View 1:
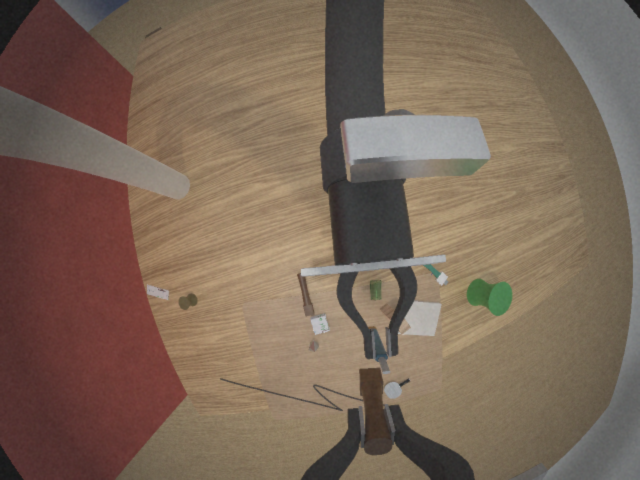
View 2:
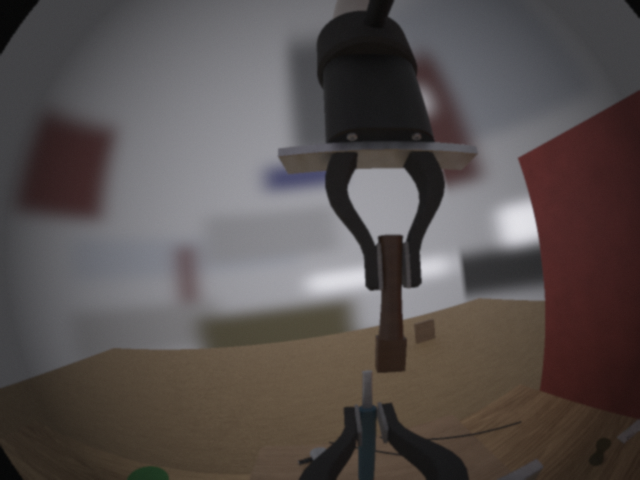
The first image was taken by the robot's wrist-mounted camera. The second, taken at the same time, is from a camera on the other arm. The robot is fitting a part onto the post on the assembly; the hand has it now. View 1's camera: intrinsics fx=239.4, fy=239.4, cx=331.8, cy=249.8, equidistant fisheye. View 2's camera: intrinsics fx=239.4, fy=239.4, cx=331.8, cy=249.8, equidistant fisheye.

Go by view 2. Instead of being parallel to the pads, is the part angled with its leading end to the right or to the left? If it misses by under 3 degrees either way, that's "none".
none
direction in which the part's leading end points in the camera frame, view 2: [0.01, 0.99, -0.11]
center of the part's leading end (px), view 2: (389, 368)
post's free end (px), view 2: (367, 371)
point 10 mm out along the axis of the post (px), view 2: (366, 354)
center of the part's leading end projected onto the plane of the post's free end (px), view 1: (369, 374)
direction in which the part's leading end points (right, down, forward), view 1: [0.08, -0.03, 1.00]
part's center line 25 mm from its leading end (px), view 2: (391, 324)
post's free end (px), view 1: (386, 372)
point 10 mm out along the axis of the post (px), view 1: (388, 379)
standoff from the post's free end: 0 mm
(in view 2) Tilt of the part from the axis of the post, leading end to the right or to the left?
left
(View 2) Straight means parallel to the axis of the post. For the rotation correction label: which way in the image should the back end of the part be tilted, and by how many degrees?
Left, 2°
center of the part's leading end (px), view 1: (369, 374)
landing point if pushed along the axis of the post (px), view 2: (389, 369)
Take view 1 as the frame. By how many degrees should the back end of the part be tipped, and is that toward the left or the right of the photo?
2°, toward the right.
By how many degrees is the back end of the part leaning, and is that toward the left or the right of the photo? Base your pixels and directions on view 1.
2°, toward the left.
